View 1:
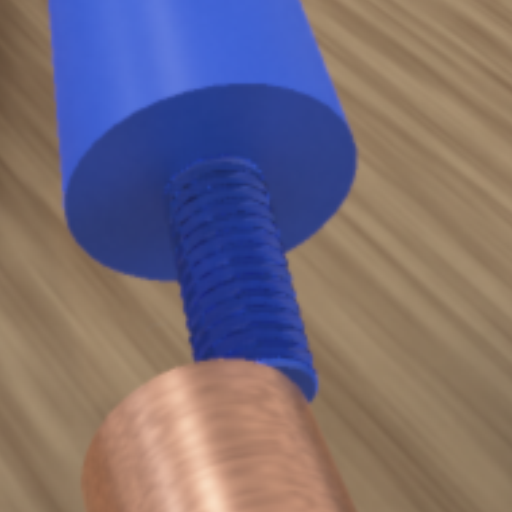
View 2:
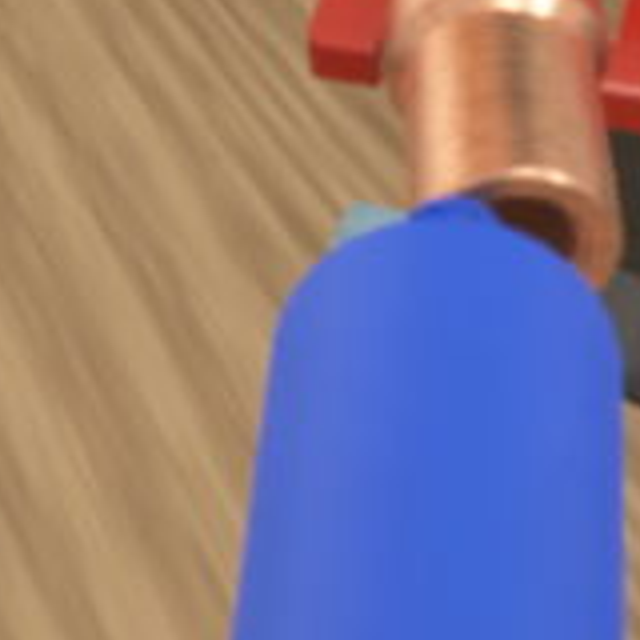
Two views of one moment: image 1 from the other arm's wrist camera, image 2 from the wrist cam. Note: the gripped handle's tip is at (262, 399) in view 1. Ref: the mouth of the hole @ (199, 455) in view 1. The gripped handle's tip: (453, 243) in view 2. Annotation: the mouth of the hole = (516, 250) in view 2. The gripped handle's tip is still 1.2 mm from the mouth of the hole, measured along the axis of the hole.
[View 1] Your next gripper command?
Tilt the gripped handle's tail end 8° left and 15° farther from the camera, pivoting on its tip. Move the gripped handle 5.0 mm left and 0.9 mm farther from the camera. Then slide it straight in.
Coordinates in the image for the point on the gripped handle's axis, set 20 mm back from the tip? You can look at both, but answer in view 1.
(207, 160)
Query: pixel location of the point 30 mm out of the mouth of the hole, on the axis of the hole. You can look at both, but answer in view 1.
(111, 190)
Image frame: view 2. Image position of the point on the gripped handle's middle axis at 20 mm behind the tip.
(443, 397)
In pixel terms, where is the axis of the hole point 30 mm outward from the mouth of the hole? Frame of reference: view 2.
(552, 604)
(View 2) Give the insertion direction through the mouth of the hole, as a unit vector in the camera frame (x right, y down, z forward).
[0.00, -0.60, 0.80]
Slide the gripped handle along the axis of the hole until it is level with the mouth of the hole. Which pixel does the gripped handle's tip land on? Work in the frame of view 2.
(452, 232)
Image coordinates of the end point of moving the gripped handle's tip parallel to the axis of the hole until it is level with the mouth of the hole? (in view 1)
(267, 412)
